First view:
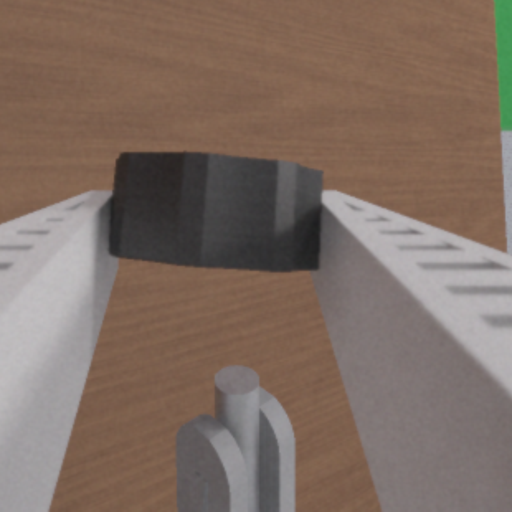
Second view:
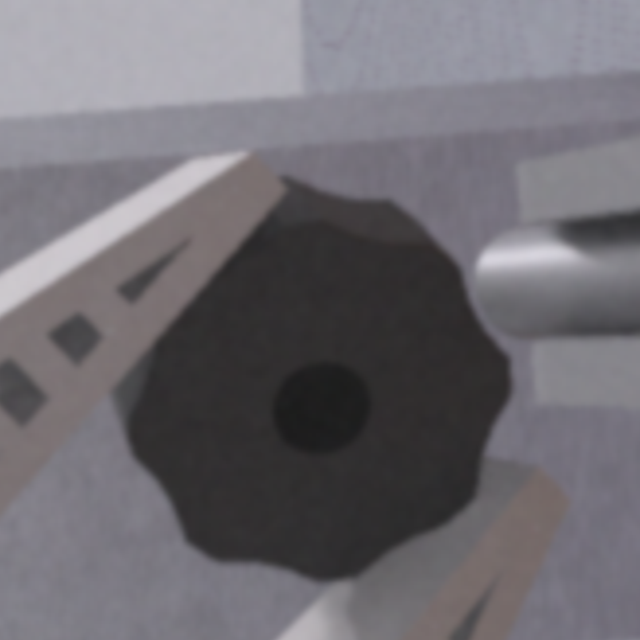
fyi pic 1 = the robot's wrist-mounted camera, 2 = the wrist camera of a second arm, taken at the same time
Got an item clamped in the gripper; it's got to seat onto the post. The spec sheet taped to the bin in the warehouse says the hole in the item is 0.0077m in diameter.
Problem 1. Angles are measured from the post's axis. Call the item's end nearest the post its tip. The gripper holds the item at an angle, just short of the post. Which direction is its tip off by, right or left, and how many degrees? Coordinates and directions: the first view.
Left, 5 degrees

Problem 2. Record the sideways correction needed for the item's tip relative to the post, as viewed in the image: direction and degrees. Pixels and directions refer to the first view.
Right, 5°

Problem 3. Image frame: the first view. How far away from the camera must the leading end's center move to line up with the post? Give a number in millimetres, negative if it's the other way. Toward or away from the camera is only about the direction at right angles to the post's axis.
8

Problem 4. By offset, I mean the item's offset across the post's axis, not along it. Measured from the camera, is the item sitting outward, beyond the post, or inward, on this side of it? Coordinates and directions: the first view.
Inward

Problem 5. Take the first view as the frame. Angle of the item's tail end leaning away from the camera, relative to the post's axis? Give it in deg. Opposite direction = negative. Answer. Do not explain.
23

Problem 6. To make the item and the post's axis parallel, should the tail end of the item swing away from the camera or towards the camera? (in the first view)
Towards

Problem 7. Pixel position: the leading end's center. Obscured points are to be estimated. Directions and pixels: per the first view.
(210, 260)

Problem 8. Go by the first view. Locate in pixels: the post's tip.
(236, 379)

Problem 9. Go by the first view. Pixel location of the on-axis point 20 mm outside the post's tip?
(235, 266)

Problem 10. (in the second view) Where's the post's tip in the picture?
(524, 283)

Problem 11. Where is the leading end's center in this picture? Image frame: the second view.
(321, 408)

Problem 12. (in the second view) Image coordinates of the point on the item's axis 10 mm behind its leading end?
(295, 365)

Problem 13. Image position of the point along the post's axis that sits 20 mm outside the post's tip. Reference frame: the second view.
(385, 296)

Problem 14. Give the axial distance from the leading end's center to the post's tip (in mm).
25

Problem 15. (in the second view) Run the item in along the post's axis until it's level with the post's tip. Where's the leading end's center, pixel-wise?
(486, 411)

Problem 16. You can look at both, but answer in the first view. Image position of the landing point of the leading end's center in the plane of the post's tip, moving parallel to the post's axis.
(213, 415)

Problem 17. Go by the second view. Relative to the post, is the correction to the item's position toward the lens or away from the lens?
Away from the lens
